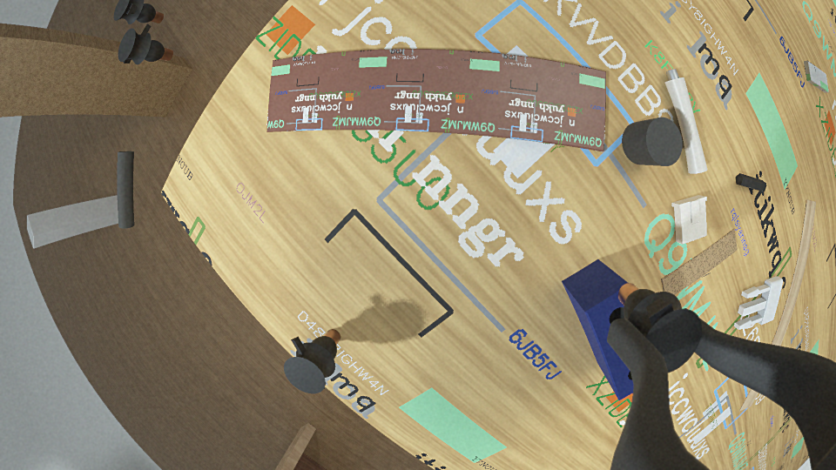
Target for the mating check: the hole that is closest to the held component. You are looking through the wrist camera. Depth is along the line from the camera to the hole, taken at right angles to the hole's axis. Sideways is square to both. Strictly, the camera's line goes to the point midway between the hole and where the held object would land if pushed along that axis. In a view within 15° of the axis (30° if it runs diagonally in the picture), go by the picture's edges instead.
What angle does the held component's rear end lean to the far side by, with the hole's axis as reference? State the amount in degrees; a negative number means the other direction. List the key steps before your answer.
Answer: Tip at (627, 292)
30 mm back along its center line: (659, 328)
If it were straight, that would be at (666, 328)
The difference has a component of 5.0 px to the near side
At about 2.0 px/mm, that's 5.0 / 2.0 = 2.5 mm
Its rear end leans asin(2.5 / 30) = 5° that way, so its tip points to the far side
Answer: -5
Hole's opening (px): (618, 317)
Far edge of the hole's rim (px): (624, 322)
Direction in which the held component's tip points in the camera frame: [0.23, -0.21, 0.95]
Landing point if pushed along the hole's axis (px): (624, 290)
